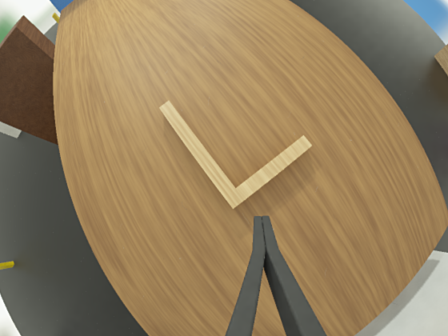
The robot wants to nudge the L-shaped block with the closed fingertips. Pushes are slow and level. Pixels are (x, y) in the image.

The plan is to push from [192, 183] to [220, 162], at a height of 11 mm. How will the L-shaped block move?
It slides along with almost no turn.
